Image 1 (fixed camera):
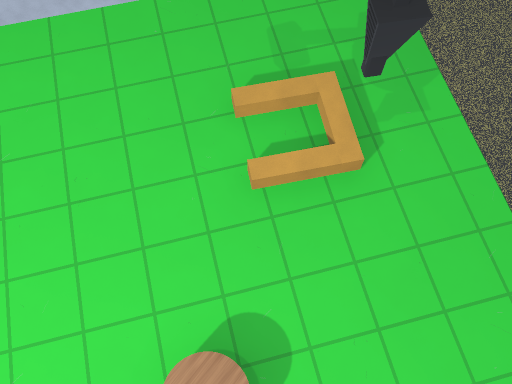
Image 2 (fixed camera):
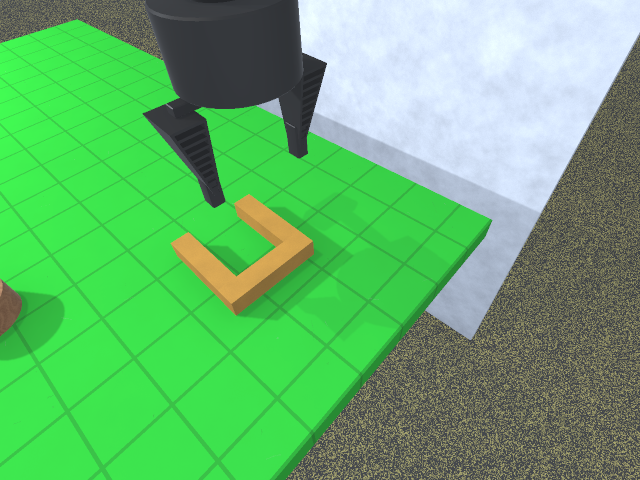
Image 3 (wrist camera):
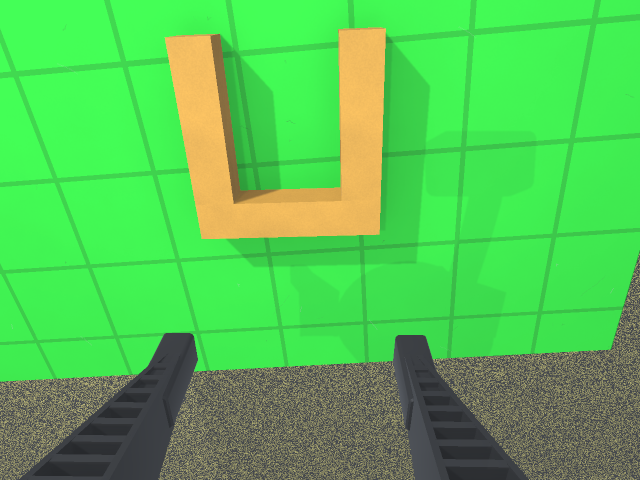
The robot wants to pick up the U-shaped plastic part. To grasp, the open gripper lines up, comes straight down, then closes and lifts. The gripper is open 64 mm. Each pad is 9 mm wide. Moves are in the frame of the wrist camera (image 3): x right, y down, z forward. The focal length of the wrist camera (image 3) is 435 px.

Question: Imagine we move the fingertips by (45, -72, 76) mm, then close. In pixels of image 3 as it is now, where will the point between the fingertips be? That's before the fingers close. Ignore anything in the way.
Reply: (394, 165)

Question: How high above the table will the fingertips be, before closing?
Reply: 13 mm

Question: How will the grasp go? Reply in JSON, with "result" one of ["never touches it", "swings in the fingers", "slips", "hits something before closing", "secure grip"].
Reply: {"result": "secure grip"}
